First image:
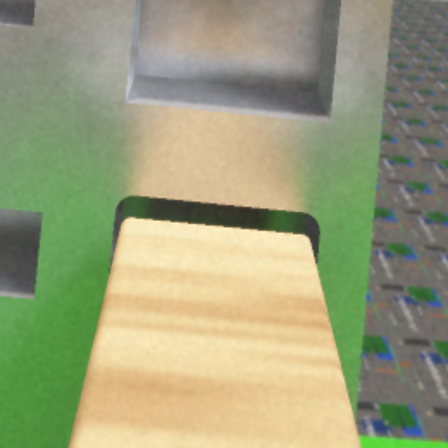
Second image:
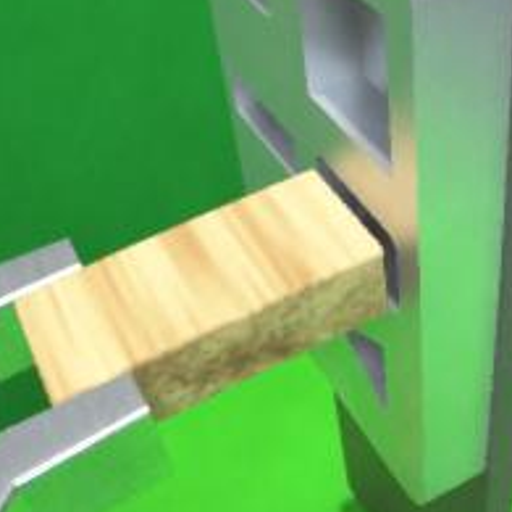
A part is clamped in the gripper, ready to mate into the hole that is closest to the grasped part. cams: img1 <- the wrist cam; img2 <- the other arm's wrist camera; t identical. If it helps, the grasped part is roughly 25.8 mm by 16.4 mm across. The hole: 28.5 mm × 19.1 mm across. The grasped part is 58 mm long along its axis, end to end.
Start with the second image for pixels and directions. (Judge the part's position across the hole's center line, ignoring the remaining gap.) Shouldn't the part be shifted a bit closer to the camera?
Yes

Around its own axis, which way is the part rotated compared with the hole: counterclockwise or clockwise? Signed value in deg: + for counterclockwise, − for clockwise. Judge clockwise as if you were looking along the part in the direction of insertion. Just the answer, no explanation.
0
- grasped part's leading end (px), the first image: [210, 285]
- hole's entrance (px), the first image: [212, 273]
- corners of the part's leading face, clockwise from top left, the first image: [122, 215], [311, 234], [300, 356], [110, 337]
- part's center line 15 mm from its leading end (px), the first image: [210, 378]
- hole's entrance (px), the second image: [357, 234]
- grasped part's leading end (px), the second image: [349, 239]
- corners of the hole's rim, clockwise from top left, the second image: [315, 151], [396, 241], [400, 319], [325, 227]
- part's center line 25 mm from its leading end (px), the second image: [223, 296]
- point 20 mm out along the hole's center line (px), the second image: [256, 278]
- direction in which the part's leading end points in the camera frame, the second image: [0.86, -0.41, 0.31]
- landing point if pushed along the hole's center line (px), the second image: [356, 236]
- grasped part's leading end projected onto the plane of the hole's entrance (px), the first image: [210, 278]
